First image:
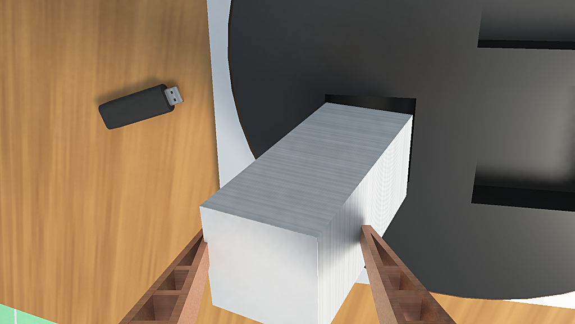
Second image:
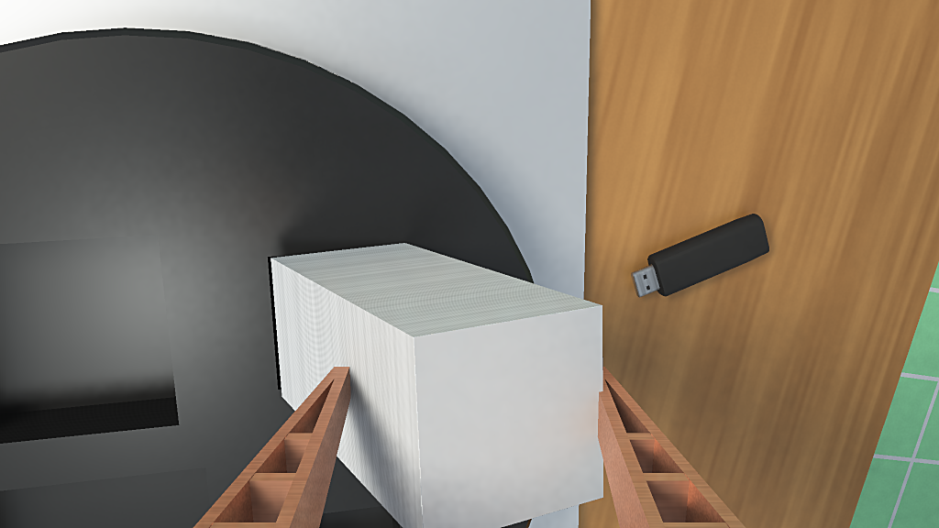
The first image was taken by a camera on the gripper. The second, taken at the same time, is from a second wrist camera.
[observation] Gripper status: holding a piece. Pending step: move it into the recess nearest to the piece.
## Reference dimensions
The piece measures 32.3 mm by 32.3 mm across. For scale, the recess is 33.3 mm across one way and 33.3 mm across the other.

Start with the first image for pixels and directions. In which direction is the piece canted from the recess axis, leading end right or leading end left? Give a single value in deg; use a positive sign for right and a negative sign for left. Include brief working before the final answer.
Leading end at [366, 149]
50 mm back along its center line: [308, 216]
If it were straight, that would be at [352, 212]
The difference has a component of 42.5 px left
At about 3.48 px/mm, that's 42.5 / 3.48 = 12.2 mm
Its back end leans asin(12.2 / 50) = 14° that way, so its leading end points right
Answer: 14
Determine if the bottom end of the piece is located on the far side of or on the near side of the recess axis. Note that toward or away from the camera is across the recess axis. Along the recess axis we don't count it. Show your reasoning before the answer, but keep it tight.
The first image: leading end at [366, 149], recess at [367, 138]
The second image: leading end at [344, 318], recess at [343, 318]
Let g be the gap along the axis, d the offset away from the first image's camera, and s the offset to the right in the first image
s ≈ 0.3 mm
In the first image it looks 3.8 mm out along the axis: 0.34 g + 0.94 d = 3.8
In the second image it looks -0.1 mm out along the axis: 0.32 g - 0.9 d - 0.3 s = -0.1
Solving: g = 5.6 mm, d = 2.0 mm
Answer: Far side
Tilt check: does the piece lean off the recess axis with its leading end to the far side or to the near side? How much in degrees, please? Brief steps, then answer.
Leading end at [366, 149]
50 mm back along its center line: [308, 216]
If it were straight, that would be at [352, 212]
The difference has a component of 17.9 px to the far side
At about 3.04 px/mm, that's 17.9 / 3.04 = 5.9 mm
Its back end leans asin(5.9 / 50) = 7° that way, so its leading end points to the near side
Answer: 7 degrees to the near side
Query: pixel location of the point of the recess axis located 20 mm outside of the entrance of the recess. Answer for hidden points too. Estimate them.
[363, 158]
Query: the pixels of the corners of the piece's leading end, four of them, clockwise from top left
[326, 102], [412, 114], [406, 195], [326, 178]
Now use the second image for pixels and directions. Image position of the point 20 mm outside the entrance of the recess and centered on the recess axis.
[350, 347]
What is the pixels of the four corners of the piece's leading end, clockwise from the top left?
[270, 257], [404, 242], [411, 372], [281, 396]
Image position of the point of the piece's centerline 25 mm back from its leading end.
[384, 342]
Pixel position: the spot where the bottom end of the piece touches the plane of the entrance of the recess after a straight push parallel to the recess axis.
[342, 310]
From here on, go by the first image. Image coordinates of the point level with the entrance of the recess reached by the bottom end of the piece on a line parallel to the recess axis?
[367, 144]
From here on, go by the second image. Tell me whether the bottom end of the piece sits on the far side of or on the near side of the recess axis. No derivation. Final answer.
Near side
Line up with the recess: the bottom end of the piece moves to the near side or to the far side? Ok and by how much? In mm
2.0 mm to the far side
